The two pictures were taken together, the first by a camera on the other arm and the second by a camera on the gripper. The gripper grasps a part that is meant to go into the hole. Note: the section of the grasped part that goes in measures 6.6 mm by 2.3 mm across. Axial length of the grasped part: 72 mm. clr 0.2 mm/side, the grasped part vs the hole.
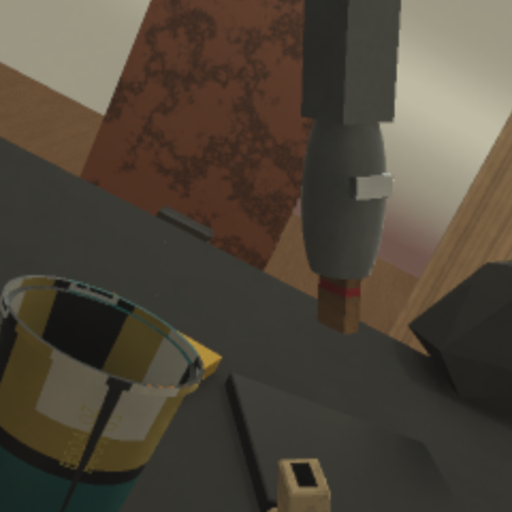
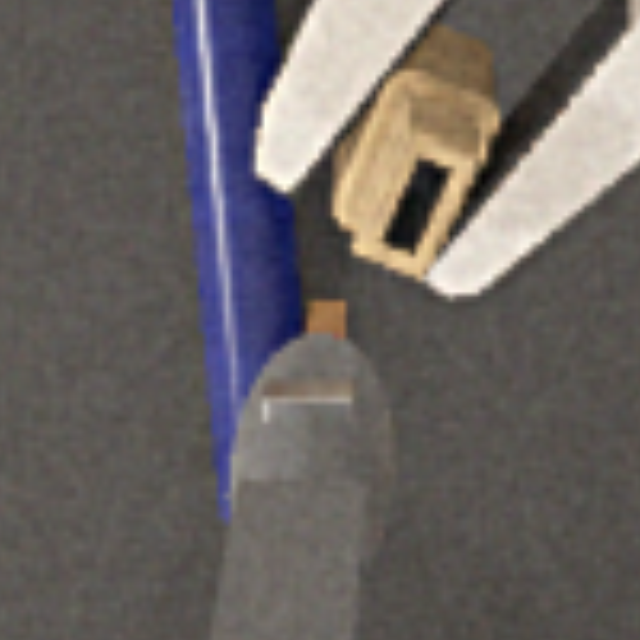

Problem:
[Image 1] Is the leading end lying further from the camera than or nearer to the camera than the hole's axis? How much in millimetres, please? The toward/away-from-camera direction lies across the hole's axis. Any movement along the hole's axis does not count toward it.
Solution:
5.3 mm further
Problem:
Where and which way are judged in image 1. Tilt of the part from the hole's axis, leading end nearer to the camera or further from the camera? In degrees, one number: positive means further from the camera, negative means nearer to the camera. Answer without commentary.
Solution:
-5
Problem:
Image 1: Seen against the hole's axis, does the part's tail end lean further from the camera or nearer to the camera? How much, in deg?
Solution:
5° further
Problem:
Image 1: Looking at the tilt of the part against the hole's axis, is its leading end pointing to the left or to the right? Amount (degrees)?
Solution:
1° right
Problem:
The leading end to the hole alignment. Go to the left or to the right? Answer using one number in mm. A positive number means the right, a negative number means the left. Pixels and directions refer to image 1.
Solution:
-3.5
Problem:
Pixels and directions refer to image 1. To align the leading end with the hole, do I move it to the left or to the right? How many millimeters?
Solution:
3.5 mm left
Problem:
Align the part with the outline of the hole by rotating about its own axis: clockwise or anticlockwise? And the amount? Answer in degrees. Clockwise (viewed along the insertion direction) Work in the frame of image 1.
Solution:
22° clockwise
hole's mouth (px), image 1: [304, 474]
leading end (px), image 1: [337, 327]
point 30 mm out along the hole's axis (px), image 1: [313, 269]
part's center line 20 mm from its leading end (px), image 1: [344, 176]
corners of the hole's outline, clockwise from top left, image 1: [290, 463], [309, 462], [318, 486], [298, 488]
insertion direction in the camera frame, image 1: [-0.03, 0.88, 0.47]
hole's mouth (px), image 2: [416, 206]
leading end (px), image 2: [328, 344]
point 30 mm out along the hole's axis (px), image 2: [419, 368]
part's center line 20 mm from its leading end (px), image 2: [309, 492]
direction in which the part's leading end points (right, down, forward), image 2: [0.11, -0.53, 0.84]
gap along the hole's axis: 20.2 mm
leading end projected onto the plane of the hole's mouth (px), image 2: [333, 238]
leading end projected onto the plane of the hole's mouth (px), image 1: [329, 458]
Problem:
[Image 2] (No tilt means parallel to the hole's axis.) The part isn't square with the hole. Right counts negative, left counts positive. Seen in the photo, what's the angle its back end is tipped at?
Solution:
2°
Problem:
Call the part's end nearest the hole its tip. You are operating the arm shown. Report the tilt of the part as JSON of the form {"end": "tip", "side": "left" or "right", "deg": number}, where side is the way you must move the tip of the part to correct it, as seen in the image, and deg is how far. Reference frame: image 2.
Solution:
{"end": "tip", "side": "left", "deg": 2}
